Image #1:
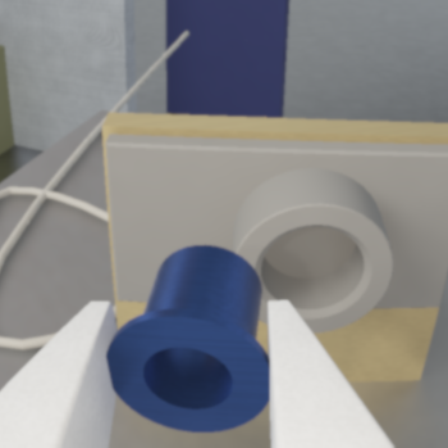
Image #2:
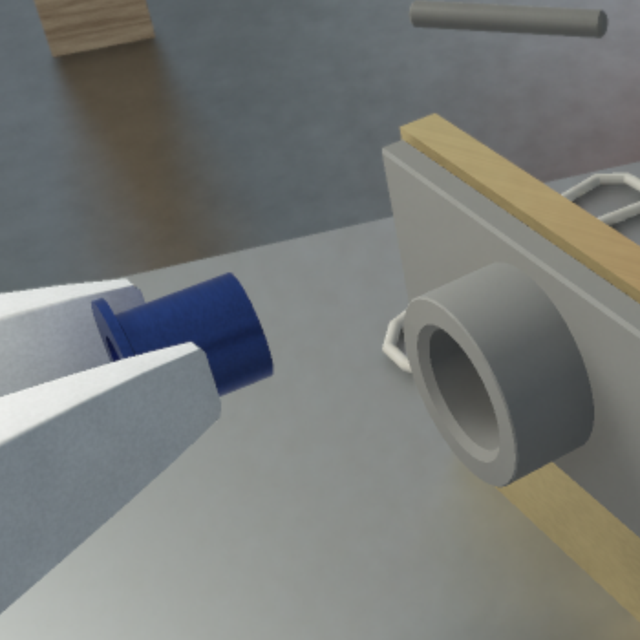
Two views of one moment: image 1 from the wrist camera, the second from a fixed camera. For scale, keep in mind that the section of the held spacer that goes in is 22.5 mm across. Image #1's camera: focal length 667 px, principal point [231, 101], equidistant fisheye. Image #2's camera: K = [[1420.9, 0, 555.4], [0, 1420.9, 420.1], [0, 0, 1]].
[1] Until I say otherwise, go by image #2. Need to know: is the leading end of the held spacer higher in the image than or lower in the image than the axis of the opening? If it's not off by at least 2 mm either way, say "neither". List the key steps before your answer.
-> Leading end at [249, 324], opening at [457, 394]
Gap along the axis ≈ 30.5 mm
Pushed straight in, it lands at [380, 267]
Its miss has a component of 146.8 px toward the top of the picture
Scale that way ≈ 4.83 px/mm
Offset = 146.8 / 4.83 = 30.4 mm
So: Higher
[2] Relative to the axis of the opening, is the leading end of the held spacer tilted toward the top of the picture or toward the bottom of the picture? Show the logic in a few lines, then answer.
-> Leading end at [249, 324]
10 mm back along its center line: [203, 342]
If it were straight, that would be at [204, 344]
The difference has a component of 2.3 px toward the top of the picture
At about 5.09 px/mm, that's 2.3 / 5.09 = 0.5 mm
Its back end leans asin(0.5 / 10) = 3° that way, so its leading end points toward the bottom of the picture
So: Down
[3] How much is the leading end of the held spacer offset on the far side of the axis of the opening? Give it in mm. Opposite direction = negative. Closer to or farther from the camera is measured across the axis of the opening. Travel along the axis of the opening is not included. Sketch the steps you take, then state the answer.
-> Image #2: leading end at [249, 324], opening at [457, 394]
Image #1: leading end at [208, 288], opening at [313, 274]
Let g be the gap along the axis, d the offset away from image #2's camera, and s the offset downward in image #2
s ≈ -30.4 mm
In image #2 it looks 31.2 mm out along the axis: 0.93 g + 0.35 d + 0.02 s = 31.2
In image #1 it looks -22.0 mm across the axis (right is positive): -0.89 d + 0.45 s = -22.0
Solving: g = 30.7 mm, d = 9.3 mm
So: 9.3
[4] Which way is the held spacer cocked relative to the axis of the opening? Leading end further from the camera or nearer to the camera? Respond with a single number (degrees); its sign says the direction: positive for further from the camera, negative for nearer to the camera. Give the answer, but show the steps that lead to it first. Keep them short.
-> If it were straight, the held spacer would be seen about 75° from end-on
It's seen about 80° from end-on
Its back end leans 80 - 75 = 5° further from the camera, so its leading end points nearer to the camera
So: -5
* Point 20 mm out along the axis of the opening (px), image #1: [319, 324]
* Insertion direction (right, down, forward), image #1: [0.03, -0.38, 0.93]
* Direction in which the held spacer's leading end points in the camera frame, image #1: [0.11, -0.38, 0.92]
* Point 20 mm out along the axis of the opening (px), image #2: [373, 435]
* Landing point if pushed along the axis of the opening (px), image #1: [215, 212]
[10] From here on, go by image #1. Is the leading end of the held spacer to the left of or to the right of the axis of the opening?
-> Left
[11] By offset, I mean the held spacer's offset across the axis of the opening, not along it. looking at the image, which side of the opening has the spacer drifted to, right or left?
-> left
